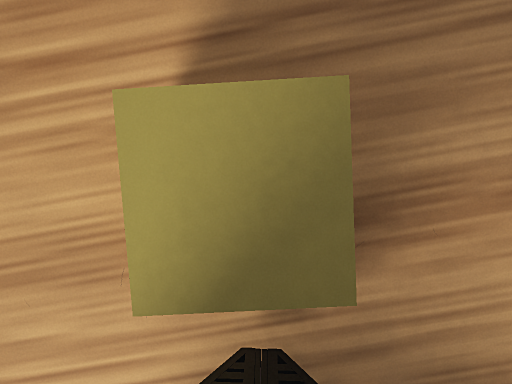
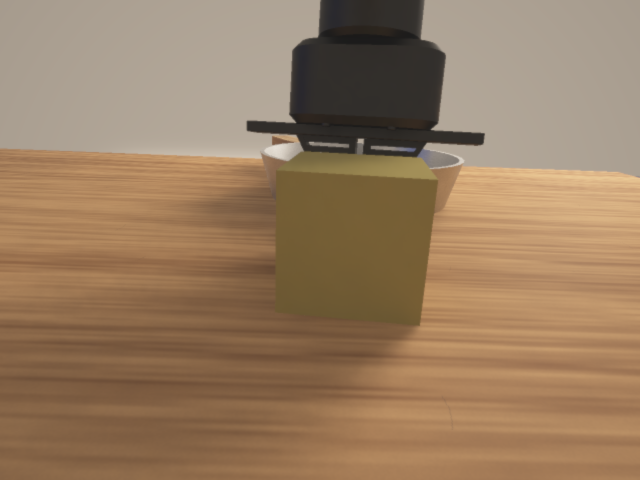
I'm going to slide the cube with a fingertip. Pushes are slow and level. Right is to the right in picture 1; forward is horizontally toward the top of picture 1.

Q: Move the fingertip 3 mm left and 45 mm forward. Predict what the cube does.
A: It slides along with almost no turn.

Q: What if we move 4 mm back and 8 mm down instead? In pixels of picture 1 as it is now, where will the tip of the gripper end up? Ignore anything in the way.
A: [261, 355]
